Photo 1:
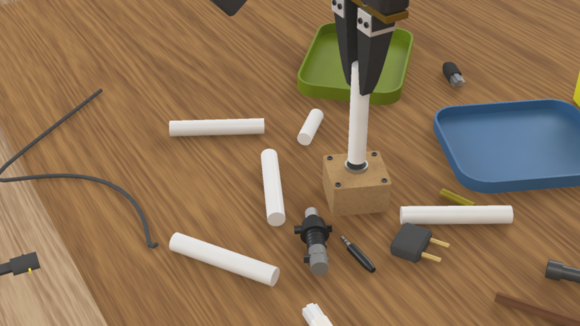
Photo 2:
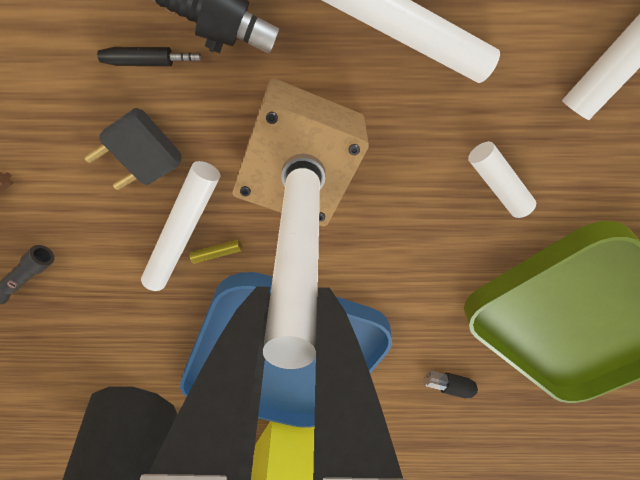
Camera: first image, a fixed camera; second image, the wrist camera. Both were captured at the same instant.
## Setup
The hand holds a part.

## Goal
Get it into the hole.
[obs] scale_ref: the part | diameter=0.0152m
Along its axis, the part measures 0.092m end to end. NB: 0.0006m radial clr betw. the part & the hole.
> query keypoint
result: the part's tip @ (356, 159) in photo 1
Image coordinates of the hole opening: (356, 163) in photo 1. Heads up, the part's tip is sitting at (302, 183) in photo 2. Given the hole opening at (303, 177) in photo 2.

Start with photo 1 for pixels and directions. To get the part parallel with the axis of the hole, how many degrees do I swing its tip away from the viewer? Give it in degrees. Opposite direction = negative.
0
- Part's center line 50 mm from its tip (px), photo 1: (359, 110)
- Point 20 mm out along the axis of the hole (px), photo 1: (357, 144)
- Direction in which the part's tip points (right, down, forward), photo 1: [0.01, 0.81, 0.59]
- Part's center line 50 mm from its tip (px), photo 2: (297, 256)
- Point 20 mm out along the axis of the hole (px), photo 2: (301, 202)
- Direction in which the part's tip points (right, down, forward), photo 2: [0.01, -0.63, 0.78]
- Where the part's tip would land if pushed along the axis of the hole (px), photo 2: (303, 177)
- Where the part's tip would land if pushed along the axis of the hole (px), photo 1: (356, 163)
